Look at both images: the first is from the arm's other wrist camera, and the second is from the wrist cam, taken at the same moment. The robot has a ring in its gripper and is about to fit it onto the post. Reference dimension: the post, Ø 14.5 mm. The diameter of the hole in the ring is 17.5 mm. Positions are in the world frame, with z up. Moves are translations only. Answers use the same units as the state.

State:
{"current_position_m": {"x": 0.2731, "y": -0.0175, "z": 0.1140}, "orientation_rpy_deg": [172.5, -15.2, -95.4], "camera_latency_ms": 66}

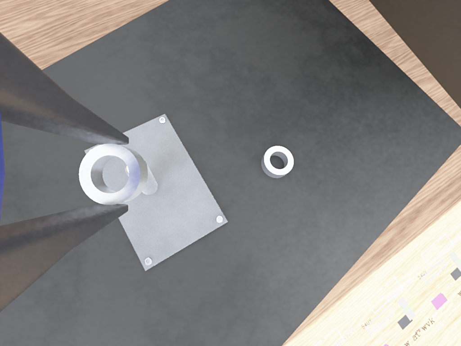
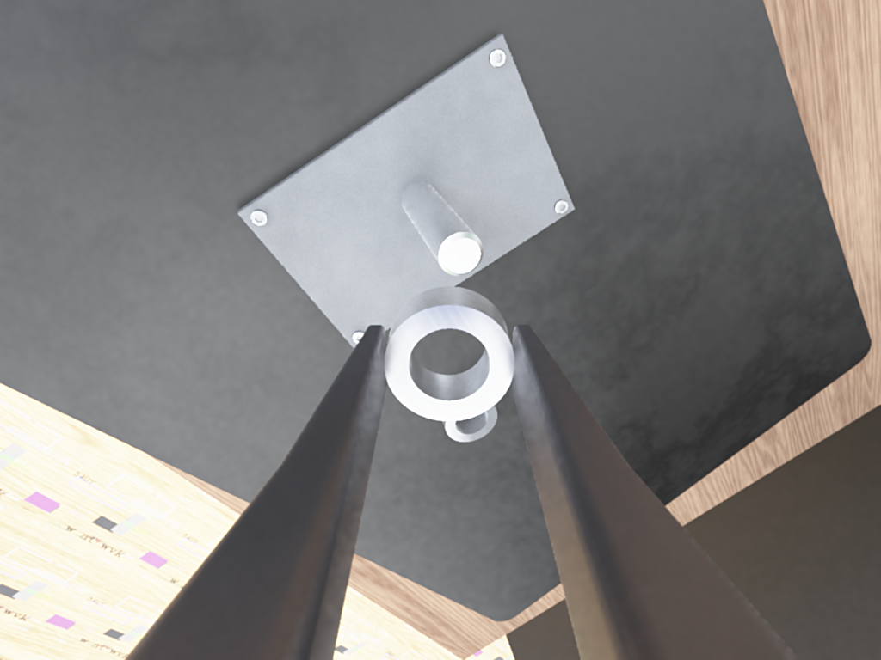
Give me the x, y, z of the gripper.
{"x": 0.2731, "y": -0.0175, "z": 0.1140}
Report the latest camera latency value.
66 ms
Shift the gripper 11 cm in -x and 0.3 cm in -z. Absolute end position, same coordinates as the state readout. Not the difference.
{"x": 0.1631, "y": -0.0175, "z": 0.1110}
